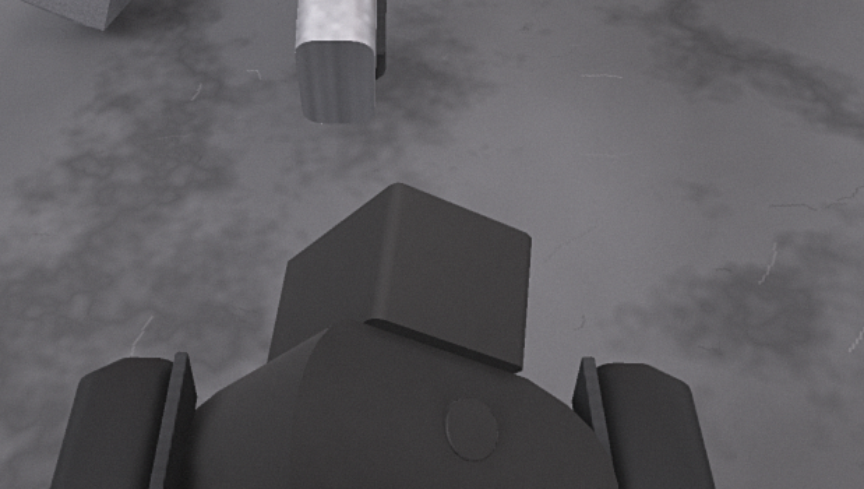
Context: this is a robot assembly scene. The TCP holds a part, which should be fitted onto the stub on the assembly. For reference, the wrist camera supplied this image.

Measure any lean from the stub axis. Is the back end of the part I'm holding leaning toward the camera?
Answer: Yes.
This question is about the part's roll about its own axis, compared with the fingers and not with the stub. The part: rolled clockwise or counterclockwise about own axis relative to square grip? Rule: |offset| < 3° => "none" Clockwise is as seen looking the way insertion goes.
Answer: clockwise
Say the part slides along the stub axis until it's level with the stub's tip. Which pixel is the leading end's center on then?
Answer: (402, 79)
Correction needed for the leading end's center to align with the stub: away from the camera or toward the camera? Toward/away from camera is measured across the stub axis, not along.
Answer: away
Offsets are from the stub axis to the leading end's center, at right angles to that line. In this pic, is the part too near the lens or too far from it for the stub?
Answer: Too near
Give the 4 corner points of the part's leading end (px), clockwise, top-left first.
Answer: (284, 261), (395, 177), (537, 234), (408, 304)
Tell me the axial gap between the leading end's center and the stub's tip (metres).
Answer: 0.017 m
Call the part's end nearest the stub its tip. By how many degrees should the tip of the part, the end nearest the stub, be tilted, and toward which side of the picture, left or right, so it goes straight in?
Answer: 7° to the left
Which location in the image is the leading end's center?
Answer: (402, 248)
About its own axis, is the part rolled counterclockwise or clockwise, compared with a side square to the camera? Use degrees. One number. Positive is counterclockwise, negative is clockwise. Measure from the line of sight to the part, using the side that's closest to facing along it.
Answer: -27
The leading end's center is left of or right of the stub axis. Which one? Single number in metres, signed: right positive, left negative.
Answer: 0.006
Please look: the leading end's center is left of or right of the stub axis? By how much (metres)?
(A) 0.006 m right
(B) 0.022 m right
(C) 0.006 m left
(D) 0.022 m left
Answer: A
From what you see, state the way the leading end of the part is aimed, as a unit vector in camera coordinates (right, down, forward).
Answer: [0.14, -0.85, 0.51]
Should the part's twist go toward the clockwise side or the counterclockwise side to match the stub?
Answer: counterclockwise
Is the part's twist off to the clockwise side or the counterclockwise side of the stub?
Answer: clockwise
